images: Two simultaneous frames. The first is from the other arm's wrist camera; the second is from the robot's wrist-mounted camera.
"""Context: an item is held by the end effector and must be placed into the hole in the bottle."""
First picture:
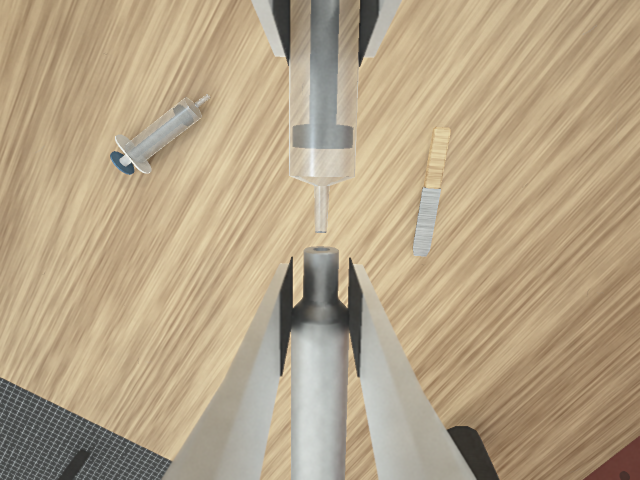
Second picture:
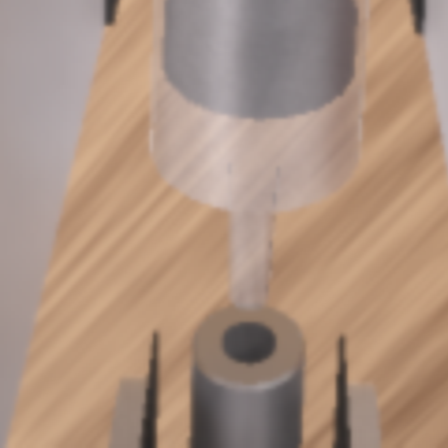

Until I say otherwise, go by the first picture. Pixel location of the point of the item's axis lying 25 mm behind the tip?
(322, 155)

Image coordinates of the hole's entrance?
(321, 249)

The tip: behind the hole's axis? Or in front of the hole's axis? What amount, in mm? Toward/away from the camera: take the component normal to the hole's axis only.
0.2 mm in front

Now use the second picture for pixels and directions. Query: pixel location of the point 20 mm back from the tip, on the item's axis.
(256, 128)

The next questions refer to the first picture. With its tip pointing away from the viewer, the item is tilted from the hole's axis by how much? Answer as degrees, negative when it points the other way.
0.2

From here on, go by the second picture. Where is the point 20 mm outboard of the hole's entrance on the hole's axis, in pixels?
(255, 177)

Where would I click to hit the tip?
(248, 295)

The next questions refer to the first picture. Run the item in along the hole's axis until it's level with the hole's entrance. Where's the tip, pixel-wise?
(320, 249)

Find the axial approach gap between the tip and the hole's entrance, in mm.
5.9

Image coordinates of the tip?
(320, 232)

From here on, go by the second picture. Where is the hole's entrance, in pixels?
(249, 342)

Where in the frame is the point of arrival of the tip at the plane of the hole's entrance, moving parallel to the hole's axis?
(247, 343)

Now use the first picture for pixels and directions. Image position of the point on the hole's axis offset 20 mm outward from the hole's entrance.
(322, 189)
